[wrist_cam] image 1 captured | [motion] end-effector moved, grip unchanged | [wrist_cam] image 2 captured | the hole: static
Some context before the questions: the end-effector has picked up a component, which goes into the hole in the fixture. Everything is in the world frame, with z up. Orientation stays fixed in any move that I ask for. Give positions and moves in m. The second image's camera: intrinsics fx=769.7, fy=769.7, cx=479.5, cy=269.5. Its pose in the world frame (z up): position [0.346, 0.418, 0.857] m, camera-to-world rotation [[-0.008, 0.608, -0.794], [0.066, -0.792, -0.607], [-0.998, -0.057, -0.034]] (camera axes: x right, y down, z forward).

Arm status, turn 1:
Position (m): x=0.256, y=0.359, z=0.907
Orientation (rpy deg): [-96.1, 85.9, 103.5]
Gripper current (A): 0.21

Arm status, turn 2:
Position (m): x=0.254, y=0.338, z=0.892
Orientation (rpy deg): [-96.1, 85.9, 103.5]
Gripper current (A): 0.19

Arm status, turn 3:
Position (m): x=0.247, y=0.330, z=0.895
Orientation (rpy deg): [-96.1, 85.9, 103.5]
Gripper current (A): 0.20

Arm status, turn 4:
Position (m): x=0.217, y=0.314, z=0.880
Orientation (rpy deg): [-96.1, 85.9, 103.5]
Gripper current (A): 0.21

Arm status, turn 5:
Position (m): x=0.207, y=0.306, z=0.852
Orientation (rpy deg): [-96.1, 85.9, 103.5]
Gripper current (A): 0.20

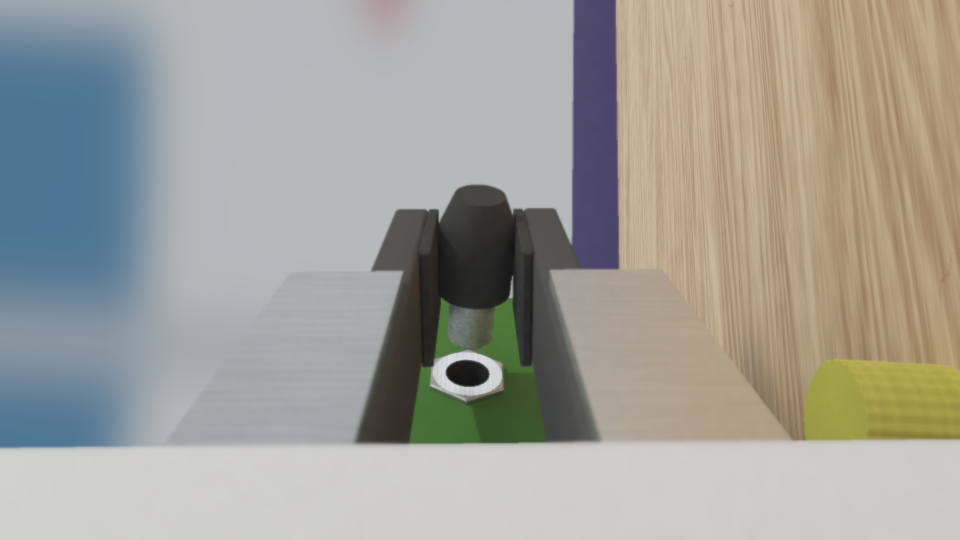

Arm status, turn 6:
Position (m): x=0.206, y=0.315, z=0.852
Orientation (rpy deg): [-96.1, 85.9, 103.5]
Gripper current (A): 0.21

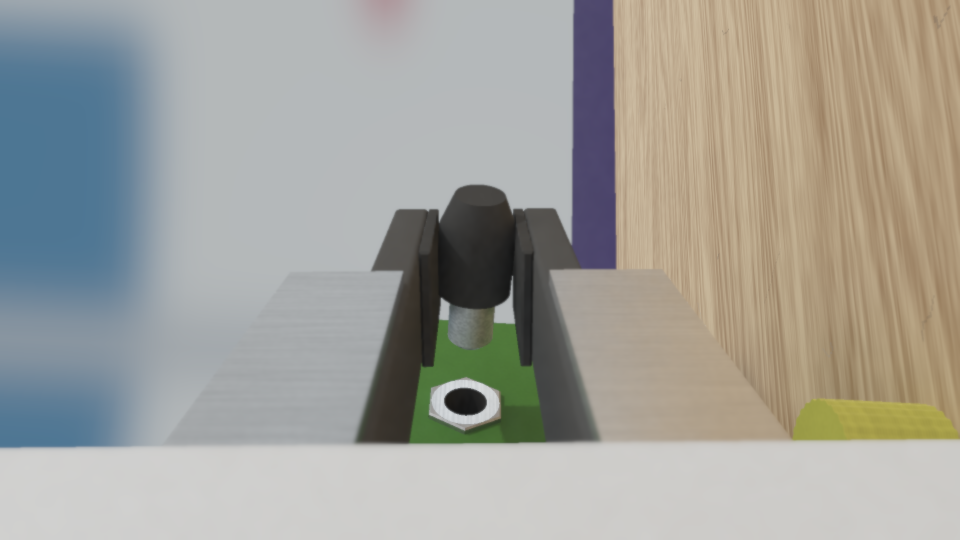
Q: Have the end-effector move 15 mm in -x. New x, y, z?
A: x=0.191, y=0.315, z=0.852
